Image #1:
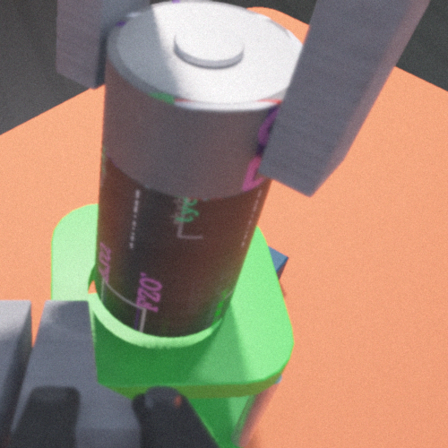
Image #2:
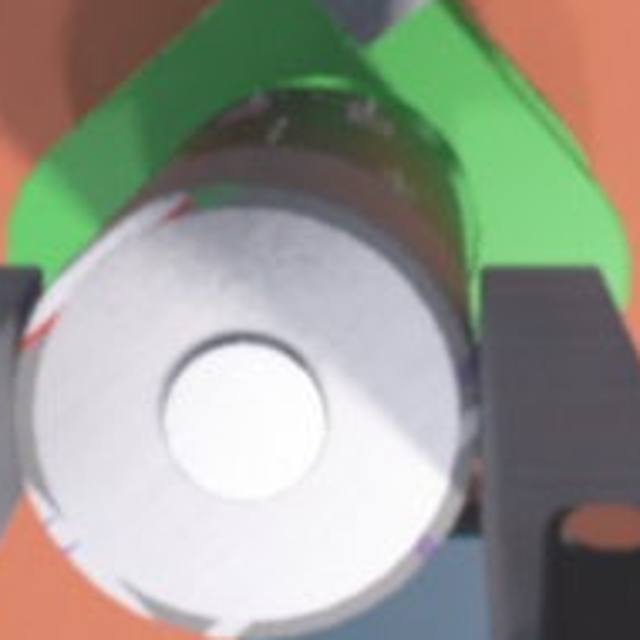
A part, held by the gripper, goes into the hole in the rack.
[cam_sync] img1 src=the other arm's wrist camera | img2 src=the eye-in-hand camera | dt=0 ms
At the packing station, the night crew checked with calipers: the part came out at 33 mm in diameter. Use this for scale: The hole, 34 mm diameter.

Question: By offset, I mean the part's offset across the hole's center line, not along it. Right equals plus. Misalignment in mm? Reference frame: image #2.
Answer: -1.1 mm
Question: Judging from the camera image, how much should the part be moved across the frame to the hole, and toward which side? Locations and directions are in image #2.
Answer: 1.1 mm toward the right
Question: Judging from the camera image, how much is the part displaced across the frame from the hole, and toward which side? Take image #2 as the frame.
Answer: 1.1 mm toward the left
